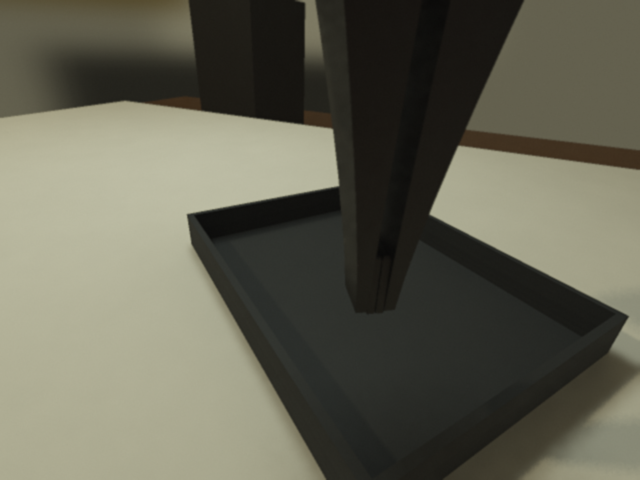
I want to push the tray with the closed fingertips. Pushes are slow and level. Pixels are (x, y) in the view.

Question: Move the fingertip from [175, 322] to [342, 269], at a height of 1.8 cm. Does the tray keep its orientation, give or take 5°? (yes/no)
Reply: yes
